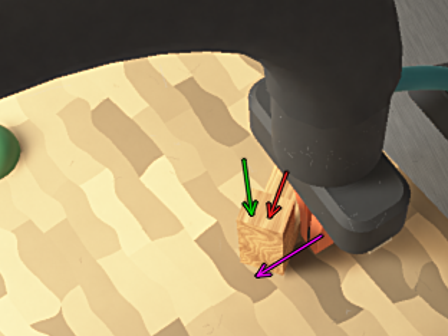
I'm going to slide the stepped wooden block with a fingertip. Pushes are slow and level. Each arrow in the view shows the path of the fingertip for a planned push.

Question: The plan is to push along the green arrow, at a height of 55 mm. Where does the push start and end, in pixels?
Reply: From (243, 159) to (251, 214)

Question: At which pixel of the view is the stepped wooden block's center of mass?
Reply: (274, 219)

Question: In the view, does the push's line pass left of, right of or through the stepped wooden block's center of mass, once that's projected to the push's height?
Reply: Left of it

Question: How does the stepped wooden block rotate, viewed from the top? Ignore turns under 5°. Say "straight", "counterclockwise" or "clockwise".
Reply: counterclockwise
